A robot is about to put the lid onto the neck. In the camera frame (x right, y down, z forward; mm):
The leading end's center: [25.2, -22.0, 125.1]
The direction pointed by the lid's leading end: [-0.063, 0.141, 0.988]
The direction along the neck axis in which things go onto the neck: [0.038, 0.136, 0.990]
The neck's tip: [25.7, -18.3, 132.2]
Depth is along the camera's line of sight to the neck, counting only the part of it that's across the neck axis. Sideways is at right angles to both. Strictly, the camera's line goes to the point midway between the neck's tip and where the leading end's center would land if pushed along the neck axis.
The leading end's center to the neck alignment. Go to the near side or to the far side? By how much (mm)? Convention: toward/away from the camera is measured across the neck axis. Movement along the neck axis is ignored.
near side, 2.2 mm

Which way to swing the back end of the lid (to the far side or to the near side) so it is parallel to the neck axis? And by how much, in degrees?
near side, 3°

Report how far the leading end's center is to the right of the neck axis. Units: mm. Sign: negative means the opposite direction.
-1.5

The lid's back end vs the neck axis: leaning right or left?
right
